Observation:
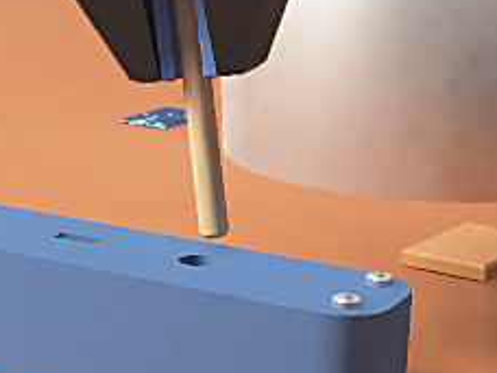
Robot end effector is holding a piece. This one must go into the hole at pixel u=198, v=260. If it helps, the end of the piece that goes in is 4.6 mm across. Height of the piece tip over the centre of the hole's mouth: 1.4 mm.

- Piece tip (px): [215, 236]
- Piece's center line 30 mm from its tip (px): [193, 48]
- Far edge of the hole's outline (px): [198, 255]
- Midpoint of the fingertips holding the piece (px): [199, 75]
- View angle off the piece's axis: 79°
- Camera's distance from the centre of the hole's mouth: 24.9 cm
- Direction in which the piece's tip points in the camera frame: [0.12, 0.99, 0.07]
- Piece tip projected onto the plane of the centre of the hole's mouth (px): [214, 244]
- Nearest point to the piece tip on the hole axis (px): [198, 252]

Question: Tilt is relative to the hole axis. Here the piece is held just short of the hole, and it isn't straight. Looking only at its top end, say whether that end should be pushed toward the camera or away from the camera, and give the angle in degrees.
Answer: Toward the camera, 4°

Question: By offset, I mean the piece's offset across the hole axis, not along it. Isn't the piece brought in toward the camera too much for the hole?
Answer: No
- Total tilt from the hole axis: 10°
